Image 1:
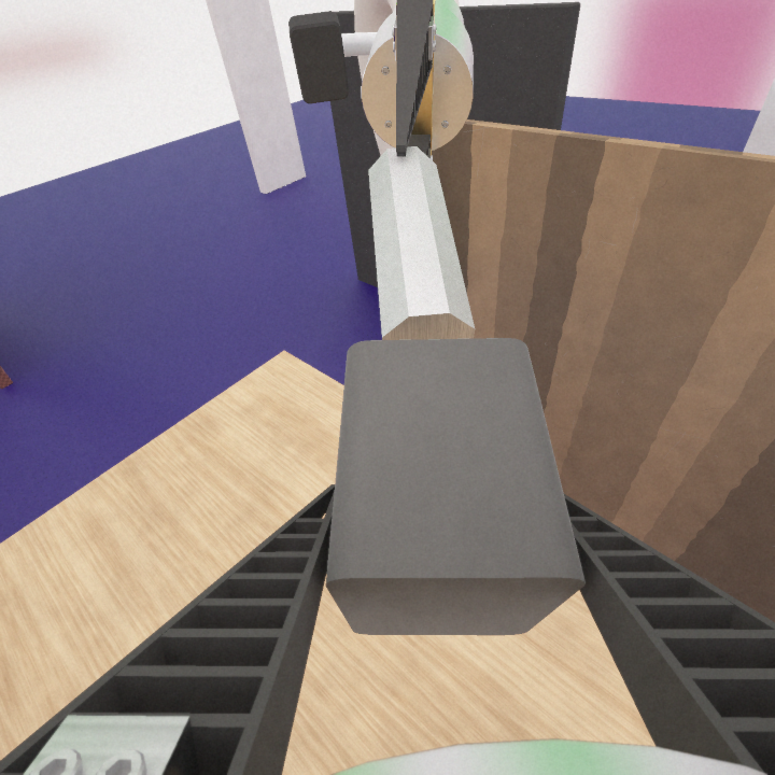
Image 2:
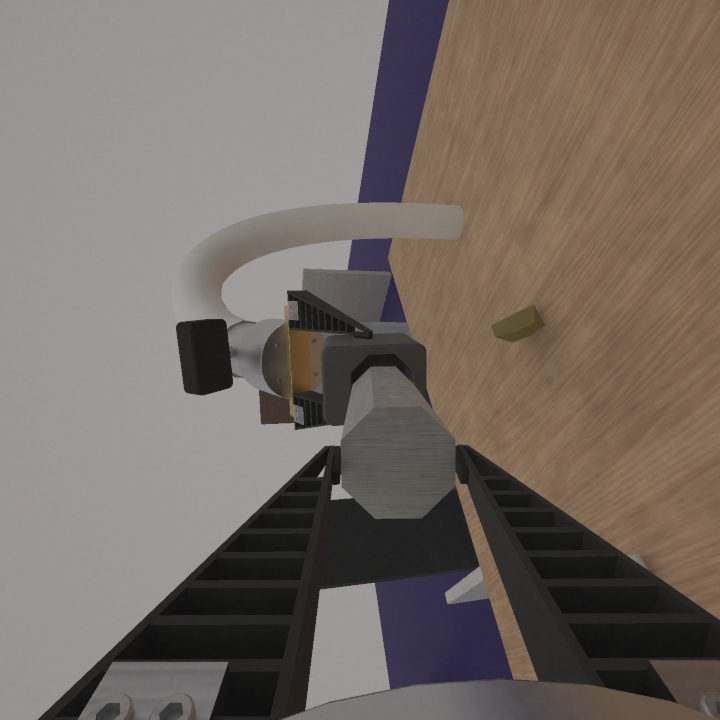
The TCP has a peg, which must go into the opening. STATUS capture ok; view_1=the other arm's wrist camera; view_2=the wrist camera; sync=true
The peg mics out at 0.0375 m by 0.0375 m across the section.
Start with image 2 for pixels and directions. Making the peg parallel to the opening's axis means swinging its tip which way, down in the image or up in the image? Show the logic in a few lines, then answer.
Tip at (383, 396)
50 mm back along its center line: (387, 415)
If it were straight, that would be at (394, 422)
The difference has a component of 7.5 px up in the image
At about 1.94 px/mm, that's 7.5 / 1.94 = 3.9 mm
Its rear end leans asin(3.9 / 50) = 4° that way, so its tip points down in the image
Final answer: Up
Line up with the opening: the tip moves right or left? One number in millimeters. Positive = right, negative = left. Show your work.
Tip at (383, 396), opening at (382, 385)
Gap along the axis ≈ 31.3 mm
Pushed straight in, it lands at (378, 385)
Its miss has a component of 4.5 px left
Scale that way ≈ 1.44 px/mm
Offset = 4.5 / 1.44 = 3.1 mm
Final answer: 3.1
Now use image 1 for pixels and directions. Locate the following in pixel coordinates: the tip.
(428, 345)
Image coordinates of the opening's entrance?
(431, 412)
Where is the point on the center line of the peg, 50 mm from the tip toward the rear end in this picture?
(415, 263)
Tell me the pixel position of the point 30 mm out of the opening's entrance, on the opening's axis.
(428, 352)
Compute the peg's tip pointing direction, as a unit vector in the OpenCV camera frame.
[0.07, 0.83, -0.56]
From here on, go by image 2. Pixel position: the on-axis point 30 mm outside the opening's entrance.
(387, 396)
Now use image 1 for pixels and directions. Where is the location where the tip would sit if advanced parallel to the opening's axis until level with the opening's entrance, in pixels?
(431, 407)
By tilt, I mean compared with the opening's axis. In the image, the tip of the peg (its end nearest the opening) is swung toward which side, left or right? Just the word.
right
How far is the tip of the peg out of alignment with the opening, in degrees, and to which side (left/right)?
4 degrees, right
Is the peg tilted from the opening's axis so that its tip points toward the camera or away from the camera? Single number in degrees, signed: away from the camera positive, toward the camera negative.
4
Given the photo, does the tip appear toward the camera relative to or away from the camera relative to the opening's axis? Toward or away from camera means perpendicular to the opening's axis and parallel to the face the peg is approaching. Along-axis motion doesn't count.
Toward
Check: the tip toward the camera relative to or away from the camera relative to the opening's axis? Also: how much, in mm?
Toward, 3.1 mm
